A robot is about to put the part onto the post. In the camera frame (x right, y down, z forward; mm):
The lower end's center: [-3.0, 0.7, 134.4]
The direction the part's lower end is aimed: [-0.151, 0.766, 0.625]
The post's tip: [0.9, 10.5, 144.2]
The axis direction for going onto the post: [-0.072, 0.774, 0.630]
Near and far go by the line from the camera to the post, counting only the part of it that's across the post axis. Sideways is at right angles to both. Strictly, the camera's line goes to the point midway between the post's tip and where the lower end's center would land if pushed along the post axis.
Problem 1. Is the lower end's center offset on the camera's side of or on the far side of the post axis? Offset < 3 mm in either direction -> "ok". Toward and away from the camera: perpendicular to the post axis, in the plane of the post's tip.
ok
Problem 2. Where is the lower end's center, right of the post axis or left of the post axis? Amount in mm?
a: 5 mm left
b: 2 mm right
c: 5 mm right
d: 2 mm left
a
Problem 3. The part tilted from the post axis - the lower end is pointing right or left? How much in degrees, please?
left, 4.6 degrees
